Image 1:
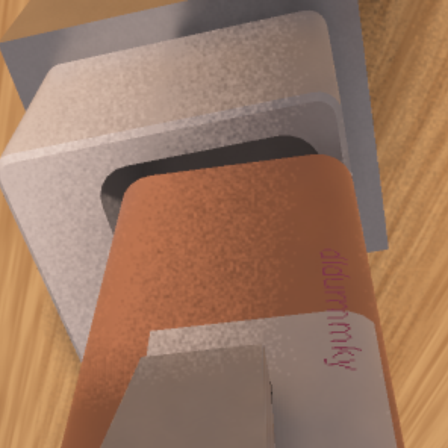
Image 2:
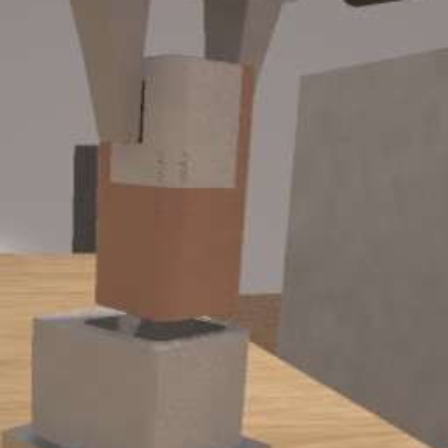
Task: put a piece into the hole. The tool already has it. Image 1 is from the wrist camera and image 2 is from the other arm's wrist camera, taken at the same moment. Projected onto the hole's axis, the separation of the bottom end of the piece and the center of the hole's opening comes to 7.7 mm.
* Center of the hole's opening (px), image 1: [227, 248]
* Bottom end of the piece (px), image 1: [248, 263]
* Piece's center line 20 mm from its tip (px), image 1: [247, 329]
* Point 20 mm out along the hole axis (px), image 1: [223, 308]
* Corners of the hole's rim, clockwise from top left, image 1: [89, 172], [315, 128], [348, 315], [155, 346]
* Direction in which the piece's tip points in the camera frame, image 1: [0.00, -0.65, 0.76]
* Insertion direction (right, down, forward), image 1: [0.01, -0.65, 0.76]
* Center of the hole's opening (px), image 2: [155, 324]
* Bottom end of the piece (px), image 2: [166, 306]
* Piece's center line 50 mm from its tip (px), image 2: [173, 169]
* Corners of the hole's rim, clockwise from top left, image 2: [75, 321], [152, 309], [234, 327], [158, 343]
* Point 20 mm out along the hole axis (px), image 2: [157, 272]
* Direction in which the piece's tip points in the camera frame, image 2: [-0.04, 0.97, 0.25]
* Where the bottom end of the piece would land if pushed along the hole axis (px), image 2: [165, 326]
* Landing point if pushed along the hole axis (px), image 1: [248, 242]

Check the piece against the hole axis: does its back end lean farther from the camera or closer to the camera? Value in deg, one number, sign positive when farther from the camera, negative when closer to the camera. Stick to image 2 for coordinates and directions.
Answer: -1

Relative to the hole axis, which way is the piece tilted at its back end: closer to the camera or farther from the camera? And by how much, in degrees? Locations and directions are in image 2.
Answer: Closer, 1°

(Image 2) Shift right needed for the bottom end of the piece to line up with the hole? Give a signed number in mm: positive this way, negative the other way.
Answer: -4

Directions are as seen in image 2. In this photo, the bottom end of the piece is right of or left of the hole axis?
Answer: Right

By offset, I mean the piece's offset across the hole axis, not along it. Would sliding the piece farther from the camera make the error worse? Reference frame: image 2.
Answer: No

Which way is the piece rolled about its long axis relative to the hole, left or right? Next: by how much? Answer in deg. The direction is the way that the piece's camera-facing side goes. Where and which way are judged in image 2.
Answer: Left, 4°
